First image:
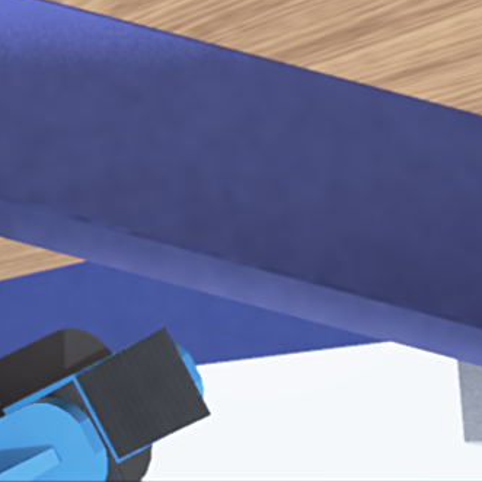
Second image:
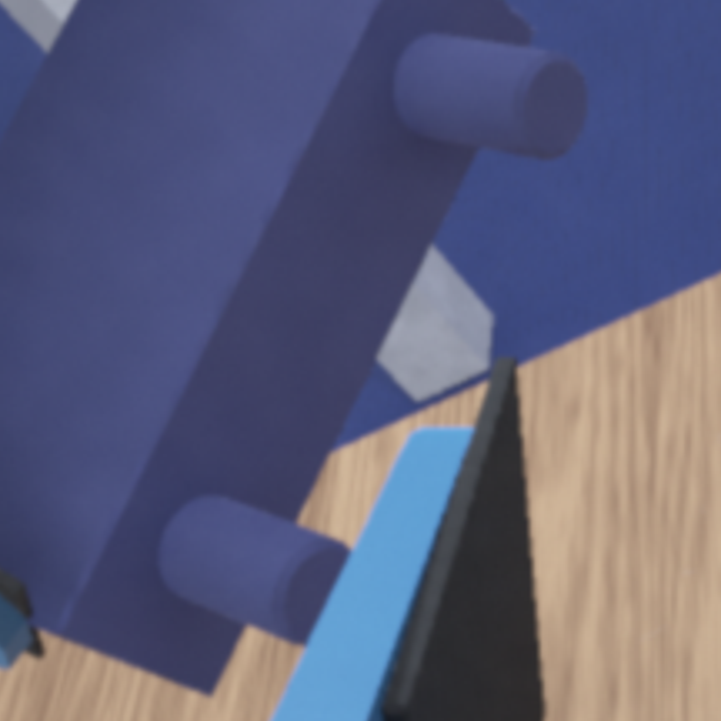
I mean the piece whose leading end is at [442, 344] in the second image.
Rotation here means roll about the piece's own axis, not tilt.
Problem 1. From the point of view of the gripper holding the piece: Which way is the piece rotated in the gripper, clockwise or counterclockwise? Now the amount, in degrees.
15 degrees clockwise

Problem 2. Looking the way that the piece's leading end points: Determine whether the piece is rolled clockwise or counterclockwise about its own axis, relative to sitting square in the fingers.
Clockwise

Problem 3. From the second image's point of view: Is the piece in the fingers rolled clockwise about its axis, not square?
No
